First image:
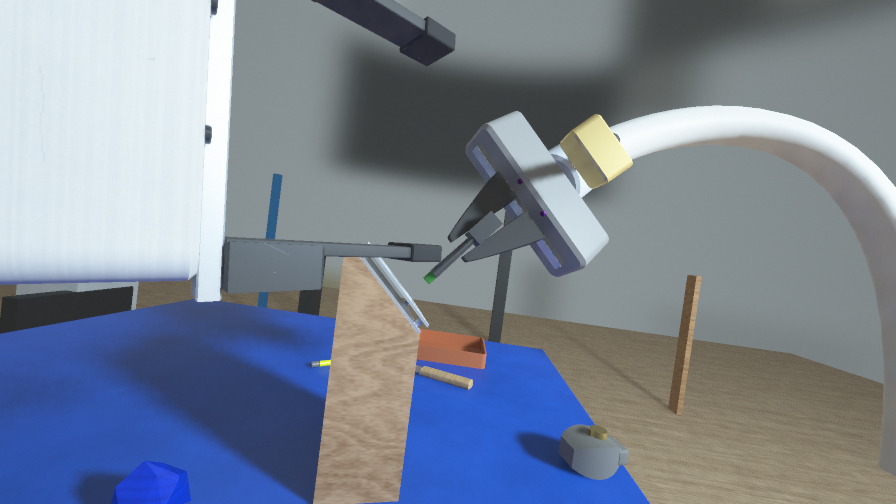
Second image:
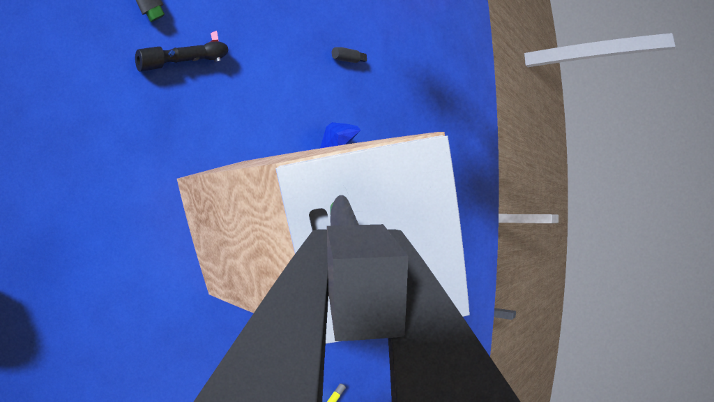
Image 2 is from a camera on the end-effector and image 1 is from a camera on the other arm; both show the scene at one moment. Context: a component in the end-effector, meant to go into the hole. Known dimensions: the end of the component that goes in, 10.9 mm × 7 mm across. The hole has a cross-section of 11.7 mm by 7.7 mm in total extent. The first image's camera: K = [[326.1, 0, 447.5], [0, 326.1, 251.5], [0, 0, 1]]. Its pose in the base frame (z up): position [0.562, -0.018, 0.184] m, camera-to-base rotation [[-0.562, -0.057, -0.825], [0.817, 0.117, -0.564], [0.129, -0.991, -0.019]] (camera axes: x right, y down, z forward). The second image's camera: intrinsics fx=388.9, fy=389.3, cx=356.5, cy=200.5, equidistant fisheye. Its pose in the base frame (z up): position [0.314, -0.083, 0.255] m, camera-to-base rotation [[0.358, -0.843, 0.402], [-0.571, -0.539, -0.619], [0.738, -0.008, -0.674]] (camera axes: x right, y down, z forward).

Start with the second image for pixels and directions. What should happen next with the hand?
Tilt the component's rear end 5° left, pivoting on its tip. Roll it 11° counterclockwise, as seen from its rear end. Shift the component 8.5 mm left and 6.8 mm down in the image. Then guide it straight in.
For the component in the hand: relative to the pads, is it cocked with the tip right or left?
Left
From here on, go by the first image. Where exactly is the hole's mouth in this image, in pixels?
(414, 303)
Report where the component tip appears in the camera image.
(425, 281)
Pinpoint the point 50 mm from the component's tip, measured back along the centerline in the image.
(473, 238)
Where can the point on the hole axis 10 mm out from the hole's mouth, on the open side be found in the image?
(424, 295)
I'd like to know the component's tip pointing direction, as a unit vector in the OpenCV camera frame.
[-0.74, 0.66, -0.15]
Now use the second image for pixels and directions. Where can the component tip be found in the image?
(339, 215)
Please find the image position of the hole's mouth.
(319, 222)
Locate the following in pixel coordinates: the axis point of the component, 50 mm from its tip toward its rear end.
(355, 260)
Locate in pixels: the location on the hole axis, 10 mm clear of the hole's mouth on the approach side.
(318, 228)
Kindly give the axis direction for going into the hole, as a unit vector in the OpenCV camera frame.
[-0.03, -0.19, 0.98]
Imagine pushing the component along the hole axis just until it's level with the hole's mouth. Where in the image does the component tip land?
(340, 206)
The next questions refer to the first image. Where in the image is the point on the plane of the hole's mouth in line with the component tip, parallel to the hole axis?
(407, 295)
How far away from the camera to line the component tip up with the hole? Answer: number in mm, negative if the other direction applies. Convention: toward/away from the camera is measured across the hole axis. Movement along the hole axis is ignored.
7.1
